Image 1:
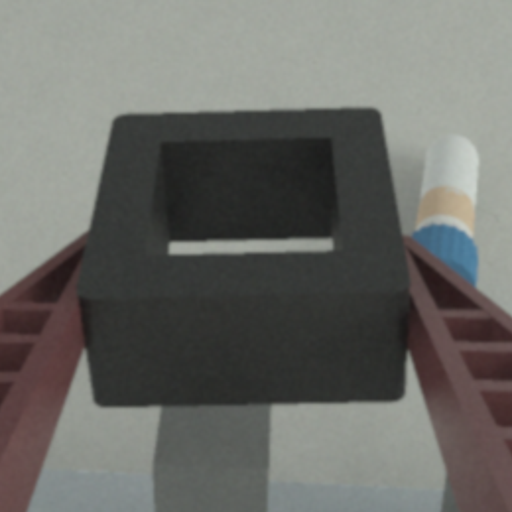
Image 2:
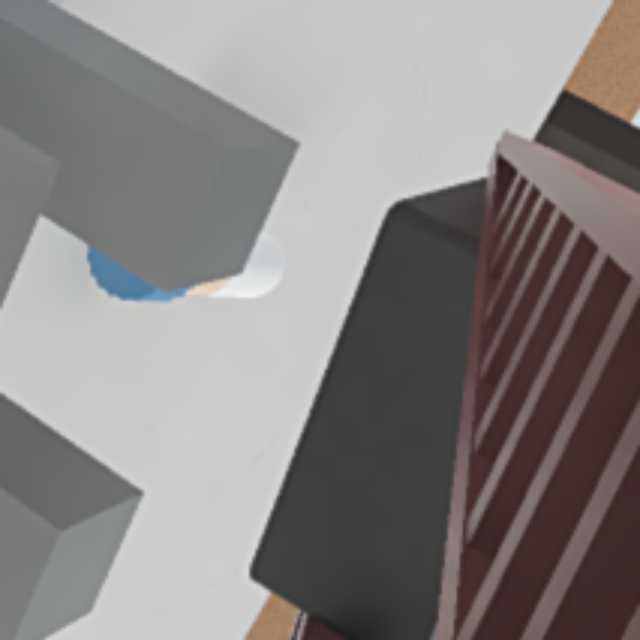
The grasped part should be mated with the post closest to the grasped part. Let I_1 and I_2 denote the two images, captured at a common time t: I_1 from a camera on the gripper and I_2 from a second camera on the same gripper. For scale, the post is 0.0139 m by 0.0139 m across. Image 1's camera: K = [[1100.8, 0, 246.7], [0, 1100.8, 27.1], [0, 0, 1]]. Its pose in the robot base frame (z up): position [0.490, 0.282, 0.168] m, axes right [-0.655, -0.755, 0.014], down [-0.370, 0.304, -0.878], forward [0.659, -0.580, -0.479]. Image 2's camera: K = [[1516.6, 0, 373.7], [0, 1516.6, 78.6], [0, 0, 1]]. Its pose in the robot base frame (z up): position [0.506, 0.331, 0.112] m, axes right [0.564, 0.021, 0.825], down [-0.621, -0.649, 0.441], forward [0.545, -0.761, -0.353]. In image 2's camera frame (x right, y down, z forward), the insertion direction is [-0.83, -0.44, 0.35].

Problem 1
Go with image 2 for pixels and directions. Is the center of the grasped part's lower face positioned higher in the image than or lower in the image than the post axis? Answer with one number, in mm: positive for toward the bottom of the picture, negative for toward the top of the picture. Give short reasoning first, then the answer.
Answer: Leading end at (399, 354), post at (235, 215)
Gap along the axis ≈ 18.4 mm
Pushed straight on, it lands at (231, 251)
Its miss has a component of 33.7 px toward the bottom of the picture
Scale that way ≈ 11.21 px/mm
Offset = 33.7 / 11.21 = 3.0 mm
=> 3.0

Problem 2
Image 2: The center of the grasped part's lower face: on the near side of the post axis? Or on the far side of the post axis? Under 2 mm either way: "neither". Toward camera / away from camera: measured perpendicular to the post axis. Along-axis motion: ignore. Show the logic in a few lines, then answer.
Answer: Image 2: leading end at (399, 354), post at (235, 215)
Image 1: leading end at (250, 296), post at (214, 420)
Let g be the gap along the axis, d the offset away from image 2's camera, and s the offset downward in image 2
s ≈ 3.0 mm
In image 2 it looks 18.3 mm out along the axis: 0.92 g + 0.39 d = 18.3
In image 1 it looks 13.8 mm out along the axis: 0.67 g + 0.69 d - 0.29 s = 13.8
Solving: g = 18.5 mm, d = 3.3 mm
=> far side

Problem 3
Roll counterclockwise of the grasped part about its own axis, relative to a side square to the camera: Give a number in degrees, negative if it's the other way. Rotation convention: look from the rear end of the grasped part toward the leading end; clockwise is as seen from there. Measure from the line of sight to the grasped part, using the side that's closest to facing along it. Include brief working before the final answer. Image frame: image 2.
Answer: Across its leading end, its midline runs from (333, 520) to (467, 179)
Square to the camera, that would run from (307, 530) to (487, 184)
So it's rolled about 21° counterclockwise
=> 21

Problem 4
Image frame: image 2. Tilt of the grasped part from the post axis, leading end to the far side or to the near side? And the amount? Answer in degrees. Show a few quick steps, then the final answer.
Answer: If it were straight, the grasped part would be seen about 75° from end-on
It's seen about 74° from end-on
Its rear end leans 75 - 74 = 1° to the near side, so its leading end points to the far side
=> 1° to the far side

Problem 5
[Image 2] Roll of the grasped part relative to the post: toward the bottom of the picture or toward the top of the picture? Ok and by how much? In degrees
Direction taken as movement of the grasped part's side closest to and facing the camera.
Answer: 2° down

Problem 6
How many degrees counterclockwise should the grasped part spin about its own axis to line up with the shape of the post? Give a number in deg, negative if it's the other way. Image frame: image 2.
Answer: -2
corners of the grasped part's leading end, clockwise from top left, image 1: (125, 212), (378, 205), (407, 404), (90, 410)
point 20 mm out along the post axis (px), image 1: (215, 299)
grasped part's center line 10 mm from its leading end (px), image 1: (246, 230)
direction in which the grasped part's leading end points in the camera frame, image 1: [0.04, 0.88, 0.48]
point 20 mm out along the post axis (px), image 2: (423, 327)
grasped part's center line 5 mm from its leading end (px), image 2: (449, 380)
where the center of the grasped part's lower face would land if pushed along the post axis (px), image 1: (247, 407)

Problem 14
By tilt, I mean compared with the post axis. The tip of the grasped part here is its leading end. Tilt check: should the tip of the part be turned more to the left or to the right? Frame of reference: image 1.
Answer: left
